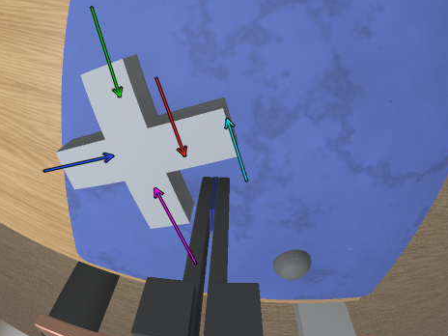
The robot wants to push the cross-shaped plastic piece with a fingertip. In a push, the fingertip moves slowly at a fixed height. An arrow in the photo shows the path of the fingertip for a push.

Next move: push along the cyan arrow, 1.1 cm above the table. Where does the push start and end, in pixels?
From [246, 180] to [227, 119]

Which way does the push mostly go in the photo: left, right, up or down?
up

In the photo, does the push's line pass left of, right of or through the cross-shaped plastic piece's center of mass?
Right of it

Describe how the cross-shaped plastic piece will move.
It slides, and turns counterclockwise by about 20° (seen from above).
